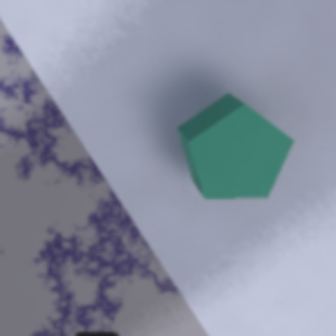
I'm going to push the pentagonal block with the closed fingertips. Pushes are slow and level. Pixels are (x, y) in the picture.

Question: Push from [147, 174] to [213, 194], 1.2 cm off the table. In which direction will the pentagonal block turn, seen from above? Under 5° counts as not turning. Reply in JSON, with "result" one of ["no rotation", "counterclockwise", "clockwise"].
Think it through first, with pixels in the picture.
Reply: In the picture, it goes mostly right.
The center of mass is at [231, 149].
The push's line passes below the center of mass.
Pushing right, below the center of mass, turns it counterclockwise.
Answer: {"result": "counterclockwise"}
